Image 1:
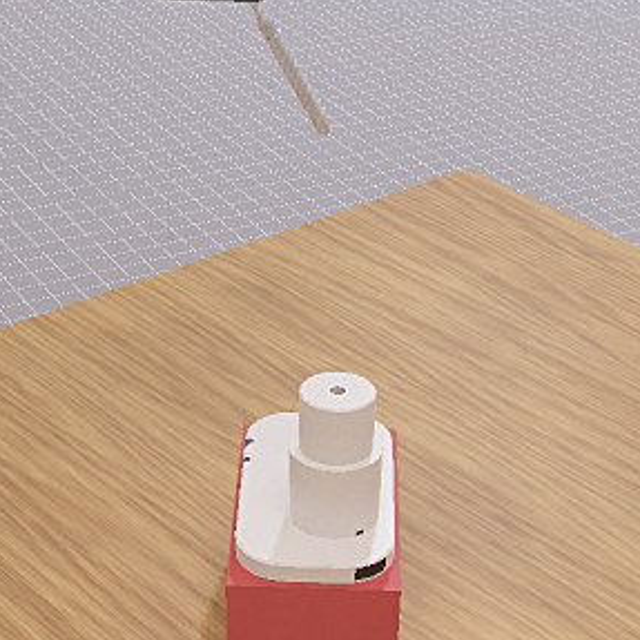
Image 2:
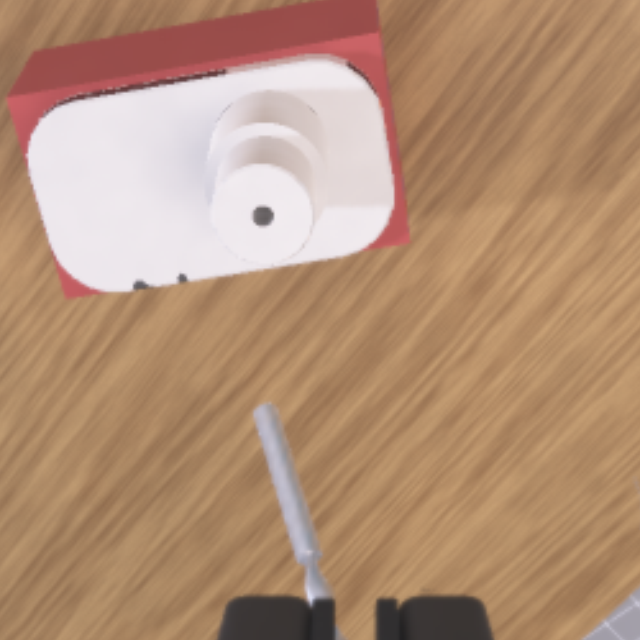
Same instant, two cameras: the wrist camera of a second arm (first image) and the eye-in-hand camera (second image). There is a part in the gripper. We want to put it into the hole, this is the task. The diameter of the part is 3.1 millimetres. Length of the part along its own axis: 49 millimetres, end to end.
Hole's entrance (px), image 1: (337, 390)
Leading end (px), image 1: (326, 130)
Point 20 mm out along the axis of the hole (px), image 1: (340, 303)
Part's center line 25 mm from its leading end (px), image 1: (263, 19)
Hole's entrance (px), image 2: (262, 216)
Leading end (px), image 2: (264, 409)
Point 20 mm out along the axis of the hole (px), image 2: (256, 268)
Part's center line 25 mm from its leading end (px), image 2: (316, 579)
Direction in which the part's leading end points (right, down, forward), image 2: [-0.26, -0.85, 0.45]
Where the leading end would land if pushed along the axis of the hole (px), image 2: (280, 237)
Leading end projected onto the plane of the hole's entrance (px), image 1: (319, 394)

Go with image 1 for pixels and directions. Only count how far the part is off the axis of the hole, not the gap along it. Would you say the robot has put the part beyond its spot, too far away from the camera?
No

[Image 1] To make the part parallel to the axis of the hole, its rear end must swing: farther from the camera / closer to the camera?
Farther

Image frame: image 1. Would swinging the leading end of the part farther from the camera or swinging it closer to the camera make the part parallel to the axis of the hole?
Closer

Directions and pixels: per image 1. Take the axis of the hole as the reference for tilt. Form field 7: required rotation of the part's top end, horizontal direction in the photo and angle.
Right, 27°

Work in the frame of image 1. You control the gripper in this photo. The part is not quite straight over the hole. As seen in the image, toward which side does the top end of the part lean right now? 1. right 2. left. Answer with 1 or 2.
2

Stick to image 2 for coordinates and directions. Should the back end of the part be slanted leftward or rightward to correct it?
It should be slanted leftward.

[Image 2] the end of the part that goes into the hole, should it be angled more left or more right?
right
